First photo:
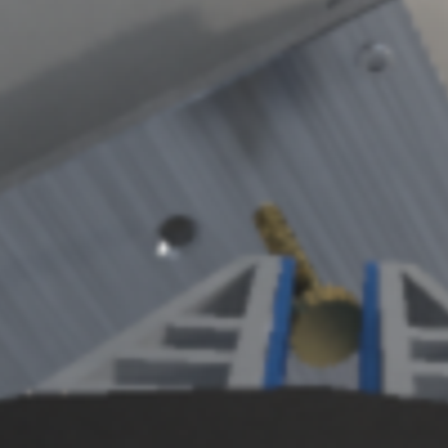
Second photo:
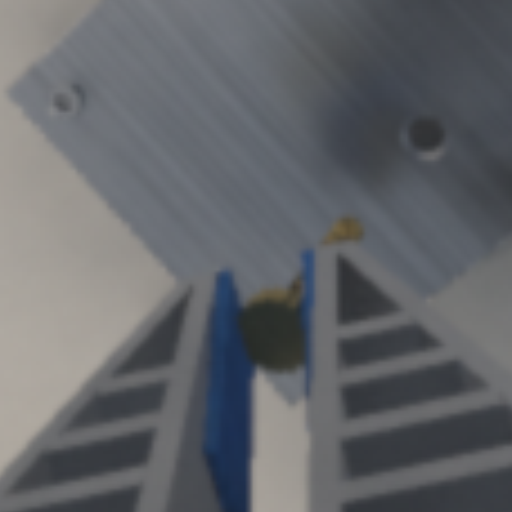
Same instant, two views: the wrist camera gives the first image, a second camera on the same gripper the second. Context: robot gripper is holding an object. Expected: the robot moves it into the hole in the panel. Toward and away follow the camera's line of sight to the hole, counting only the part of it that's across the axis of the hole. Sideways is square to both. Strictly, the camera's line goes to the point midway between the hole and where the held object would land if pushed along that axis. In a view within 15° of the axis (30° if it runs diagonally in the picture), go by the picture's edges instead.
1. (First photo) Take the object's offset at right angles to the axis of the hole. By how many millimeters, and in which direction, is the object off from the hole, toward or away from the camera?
4 mm toward the camera
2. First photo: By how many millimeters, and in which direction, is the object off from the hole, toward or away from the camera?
4 mm toward the camera
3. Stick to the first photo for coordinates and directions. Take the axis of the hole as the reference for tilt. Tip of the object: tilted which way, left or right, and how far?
7° to the left
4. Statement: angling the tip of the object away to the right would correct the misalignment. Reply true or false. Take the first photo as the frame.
true
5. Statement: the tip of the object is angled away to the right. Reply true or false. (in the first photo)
false
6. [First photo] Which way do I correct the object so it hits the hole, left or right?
left
